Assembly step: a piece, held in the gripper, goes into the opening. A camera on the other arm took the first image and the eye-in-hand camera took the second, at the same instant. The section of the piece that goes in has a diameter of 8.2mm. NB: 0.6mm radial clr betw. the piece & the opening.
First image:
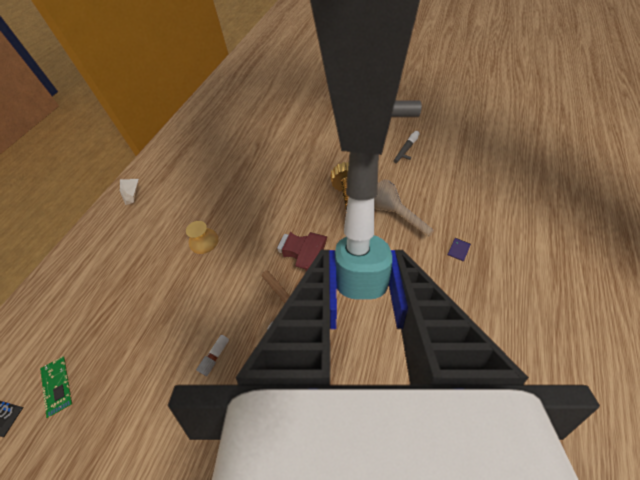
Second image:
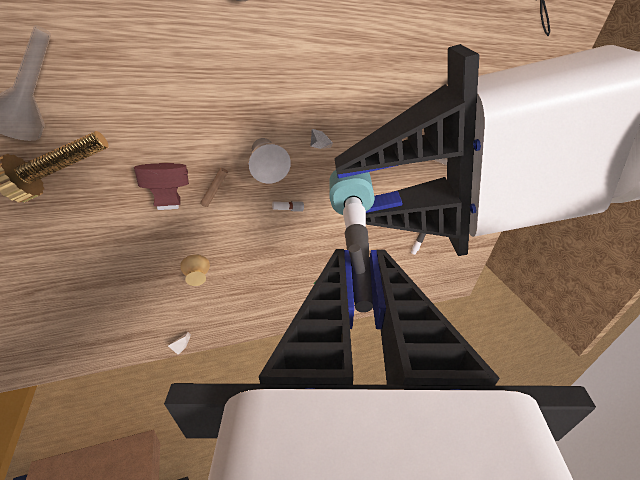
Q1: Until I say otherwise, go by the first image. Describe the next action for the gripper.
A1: It's lined up and straight, so push it straight in.
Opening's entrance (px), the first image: [357, 248]
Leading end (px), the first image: [357, 248]
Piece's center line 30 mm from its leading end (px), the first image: [362, 174]
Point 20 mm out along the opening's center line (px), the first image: [360, 202]
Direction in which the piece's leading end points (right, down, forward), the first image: [0.00, 0.80, 0.61]
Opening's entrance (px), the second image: [352, 203]
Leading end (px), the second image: [353, 203]
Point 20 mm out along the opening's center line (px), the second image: [355, 228]
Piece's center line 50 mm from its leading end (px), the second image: [360, 276]
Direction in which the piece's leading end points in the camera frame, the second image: [0.00, -0.64, 0.77]
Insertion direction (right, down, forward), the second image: [0.00, -0.64, 0.77]
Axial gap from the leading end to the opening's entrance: 0.2 mm
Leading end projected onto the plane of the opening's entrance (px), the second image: [353, 203]
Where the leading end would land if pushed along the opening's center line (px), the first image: [357, 248]
